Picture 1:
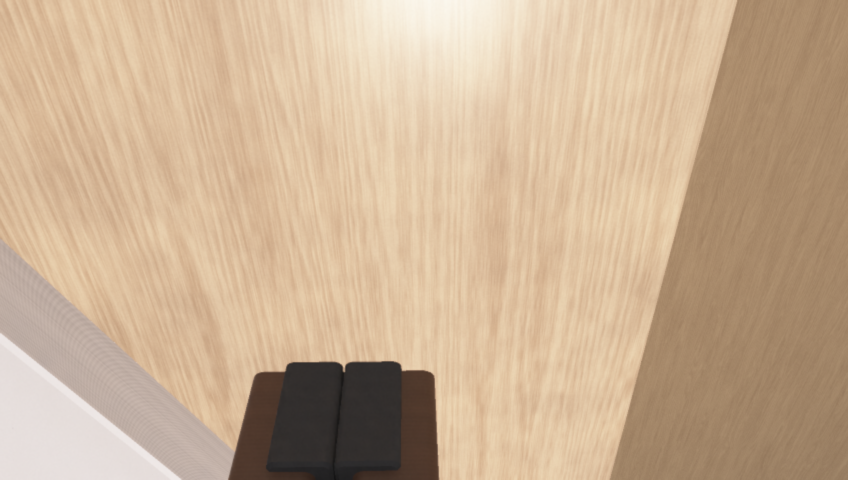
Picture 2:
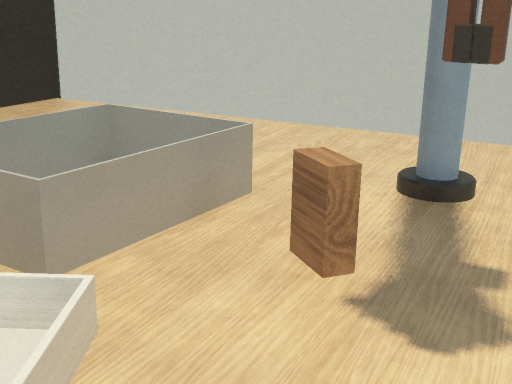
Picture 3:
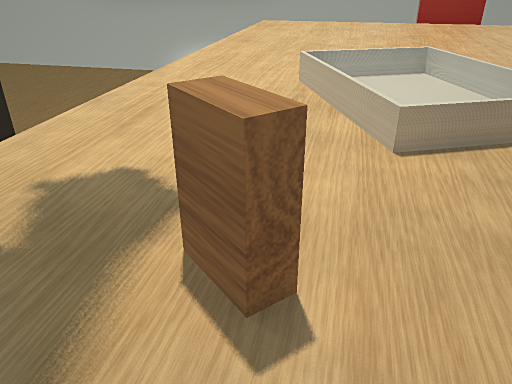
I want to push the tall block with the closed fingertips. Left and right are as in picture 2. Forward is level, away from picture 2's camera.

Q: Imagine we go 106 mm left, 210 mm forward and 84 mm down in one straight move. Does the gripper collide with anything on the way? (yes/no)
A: no
